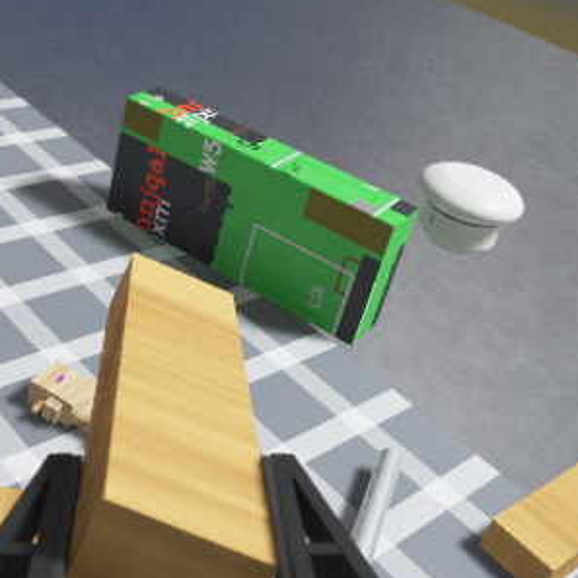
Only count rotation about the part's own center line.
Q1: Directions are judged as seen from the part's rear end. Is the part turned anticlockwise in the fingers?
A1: No
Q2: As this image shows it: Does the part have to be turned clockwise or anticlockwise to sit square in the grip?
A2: Anticlockwise
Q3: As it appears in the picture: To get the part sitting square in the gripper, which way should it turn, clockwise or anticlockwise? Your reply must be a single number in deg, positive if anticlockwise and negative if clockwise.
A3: 24.4
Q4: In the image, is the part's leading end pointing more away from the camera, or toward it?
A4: Away
